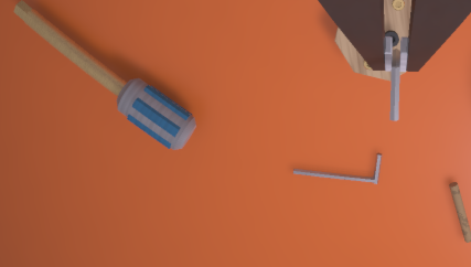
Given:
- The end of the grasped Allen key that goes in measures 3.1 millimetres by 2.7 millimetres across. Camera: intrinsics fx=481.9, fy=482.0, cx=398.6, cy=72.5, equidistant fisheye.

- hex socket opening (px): [391, 39]
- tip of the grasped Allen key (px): [396, 52]
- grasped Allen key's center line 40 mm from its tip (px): [395, 69]
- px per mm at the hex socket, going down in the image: 2.2
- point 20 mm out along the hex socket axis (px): [393, 48]
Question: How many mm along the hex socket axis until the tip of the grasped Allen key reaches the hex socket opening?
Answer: Can't tell exactly from nearly end-on: about 14 to 37 mm. A side view would settle it.
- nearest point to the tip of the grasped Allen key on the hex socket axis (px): [394, 52]
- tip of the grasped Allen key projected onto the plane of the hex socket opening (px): [392, 39]
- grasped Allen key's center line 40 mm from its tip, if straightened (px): [404, 78]
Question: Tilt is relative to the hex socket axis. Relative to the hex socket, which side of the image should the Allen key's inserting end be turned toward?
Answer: Left
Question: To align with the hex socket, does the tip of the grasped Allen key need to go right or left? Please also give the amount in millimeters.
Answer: left, 0.5 mm
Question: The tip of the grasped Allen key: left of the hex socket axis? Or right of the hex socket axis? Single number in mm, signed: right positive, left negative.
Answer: 0.5
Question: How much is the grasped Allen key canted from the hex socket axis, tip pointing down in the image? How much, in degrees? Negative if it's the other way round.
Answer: 4
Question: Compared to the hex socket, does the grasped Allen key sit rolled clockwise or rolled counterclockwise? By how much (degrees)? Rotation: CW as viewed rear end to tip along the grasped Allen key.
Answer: Hard to tell from this view: probably between 38° clockwise and 1° counterclockwise. I'd look again from closer, or from another side.
